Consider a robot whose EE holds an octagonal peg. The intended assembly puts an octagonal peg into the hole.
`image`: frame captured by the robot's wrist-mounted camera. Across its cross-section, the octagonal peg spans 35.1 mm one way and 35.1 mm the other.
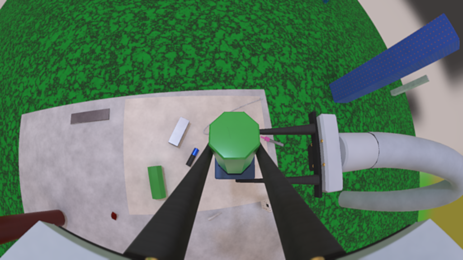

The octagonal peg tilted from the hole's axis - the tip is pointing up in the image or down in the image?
Down
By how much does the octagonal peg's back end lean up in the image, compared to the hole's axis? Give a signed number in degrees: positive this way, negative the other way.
6
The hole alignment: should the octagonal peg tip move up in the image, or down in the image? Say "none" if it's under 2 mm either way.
none
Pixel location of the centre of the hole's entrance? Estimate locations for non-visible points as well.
(234, 158)
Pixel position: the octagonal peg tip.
(234, 157)
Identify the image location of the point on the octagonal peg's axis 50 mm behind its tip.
(234, 145)
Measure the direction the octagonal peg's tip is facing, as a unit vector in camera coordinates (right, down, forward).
[0.02, 0.36, 0.93]
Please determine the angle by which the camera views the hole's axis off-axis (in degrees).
5°
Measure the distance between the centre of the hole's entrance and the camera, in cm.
21.5 cm
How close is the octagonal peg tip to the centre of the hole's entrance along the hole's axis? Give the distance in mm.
Can't tell exactly from nearly end-on: about 12 to 34 mm. A look from the side would help.
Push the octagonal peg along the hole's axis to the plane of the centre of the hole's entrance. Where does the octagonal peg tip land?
(234, 159)
